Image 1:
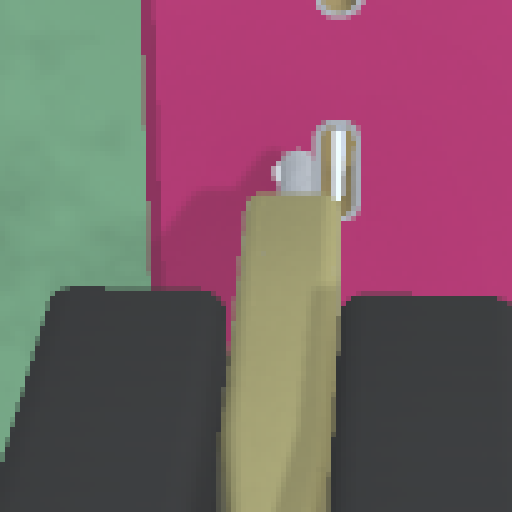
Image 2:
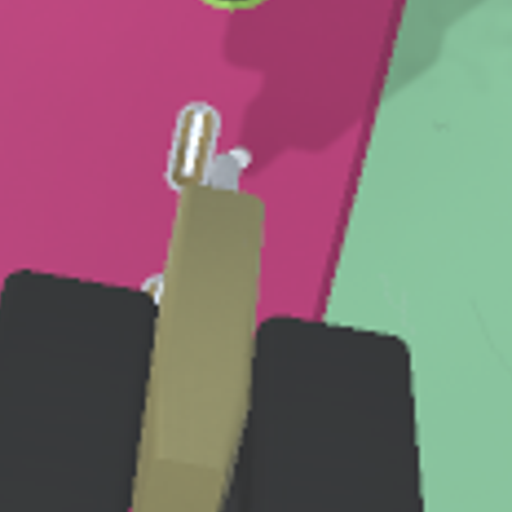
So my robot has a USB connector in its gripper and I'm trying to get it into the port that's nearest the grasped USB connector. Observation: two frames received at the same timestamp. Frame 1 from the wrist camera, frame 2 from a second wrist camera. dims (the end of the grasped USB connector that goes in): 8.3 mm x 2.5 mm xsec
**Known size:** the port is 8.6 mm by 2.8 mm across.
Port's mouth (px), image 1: (337, 171)
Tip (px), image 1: (297, 192)
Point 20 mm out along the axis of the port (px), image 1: (325, 334)
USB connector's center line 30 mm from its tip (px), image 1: (277, 478)
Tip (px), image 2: (220, 192)
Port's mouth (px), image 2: (193, 148)
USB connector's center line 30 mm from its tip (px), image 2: (189, 428)
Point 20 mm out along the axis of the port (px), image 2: (175, 287)
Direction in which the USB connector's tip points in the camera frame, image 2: [0.03, -0.34, 0.94]
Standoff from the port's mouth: 4.5 mm
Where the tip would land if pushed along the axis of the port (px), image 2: (222, 163)
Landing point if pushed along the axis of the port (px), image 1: (301, 160)
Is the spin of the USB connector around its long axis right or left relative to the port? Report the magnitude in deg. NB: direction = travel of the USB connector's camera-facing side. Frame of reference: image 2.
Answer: 0 degrees
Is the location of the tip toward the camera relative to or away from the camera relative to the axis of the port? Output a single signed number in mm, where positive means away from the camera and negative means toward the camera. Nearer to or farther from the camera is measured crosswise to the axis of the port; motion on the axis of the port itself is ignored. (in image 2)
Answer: 1.3
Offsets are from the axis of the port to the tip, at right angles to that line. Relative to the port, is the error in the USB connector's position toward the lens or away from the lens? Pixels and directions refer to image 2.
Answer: Away from the lens
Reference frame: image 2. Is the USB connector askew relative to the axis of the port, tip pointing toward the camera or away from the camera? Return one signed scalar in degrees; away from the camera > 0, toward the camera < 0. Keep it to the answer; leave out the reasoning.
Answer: 1
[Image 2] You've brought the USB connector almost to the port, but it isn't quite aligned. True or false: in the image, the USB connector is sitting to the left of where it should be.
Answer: False
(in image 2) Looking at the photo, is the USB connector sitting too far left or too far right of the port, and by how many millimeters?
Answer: Too far right, 2.8 mm
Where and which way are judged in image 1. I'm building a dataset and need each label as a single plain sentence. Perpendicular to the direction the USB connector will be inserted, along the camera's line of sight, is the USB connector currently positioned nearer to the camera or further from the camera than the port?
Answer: It is positioned nearer to the camera.
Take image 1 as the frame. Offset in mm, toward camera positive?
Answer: 0.8 mm
